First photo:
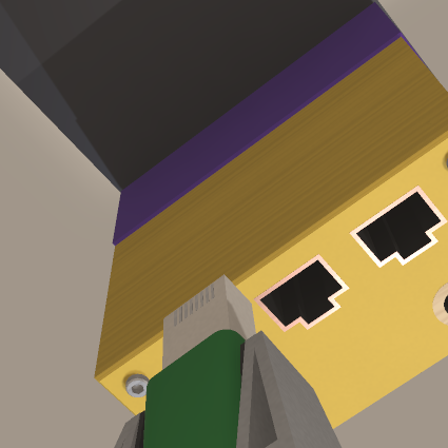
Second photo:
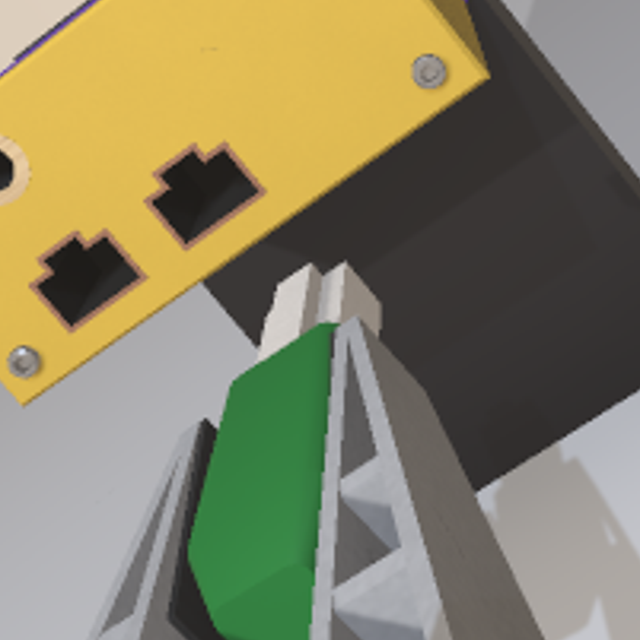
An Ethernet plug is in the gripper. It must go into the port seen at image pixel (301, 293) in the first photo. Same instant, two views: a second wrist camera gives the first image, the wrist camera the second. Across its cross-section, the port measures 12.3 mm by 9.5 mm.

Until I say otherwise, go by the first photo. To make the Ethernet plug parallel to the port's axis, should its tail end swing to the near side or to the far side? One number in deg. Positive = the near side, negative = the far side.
-2
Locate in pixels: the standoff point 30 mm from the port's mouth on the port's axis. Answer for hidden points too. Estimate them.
[332, 435]
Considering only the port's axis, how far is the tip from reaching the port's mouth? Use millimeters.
13 mm
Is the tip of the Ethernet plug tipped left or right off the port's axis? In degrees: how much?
Left, 1°
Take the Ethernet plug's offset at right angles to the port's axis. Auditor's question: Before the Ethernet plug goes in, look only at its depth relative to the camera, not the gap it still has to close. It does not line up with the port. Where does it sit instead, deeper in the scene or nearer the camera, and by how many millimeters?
Nearer the camera, 9 mm
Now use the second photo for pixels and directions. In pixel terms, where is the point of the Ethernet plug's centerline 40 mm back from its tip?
[285, 599]
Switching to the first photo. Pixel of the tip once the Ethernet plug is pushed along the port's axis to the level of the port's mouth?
[205, 259]
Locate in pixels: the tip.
[207, 309]
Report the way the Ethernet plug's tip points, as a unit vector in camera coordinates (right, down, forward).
[-0.07, -0.29, 0.96]
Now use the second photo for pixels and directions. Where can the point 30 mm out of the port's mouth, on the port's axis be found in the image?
[151, 324]
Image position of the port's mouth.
[204, 196]
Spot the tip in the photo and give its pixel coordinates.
[323, 307]
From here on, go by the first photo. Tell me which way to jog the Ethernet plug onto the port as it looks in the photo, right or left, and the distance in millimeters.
Right, 15 millimeters
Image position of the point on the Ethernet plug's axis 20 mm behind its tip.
[213, 408]
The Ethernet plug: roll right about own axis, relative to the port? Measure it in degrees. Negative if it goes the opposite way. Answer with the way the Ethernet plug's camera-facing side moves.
0
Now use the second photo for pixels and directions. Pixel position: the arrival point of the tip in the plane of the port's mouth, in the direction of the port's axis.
[329, 254]
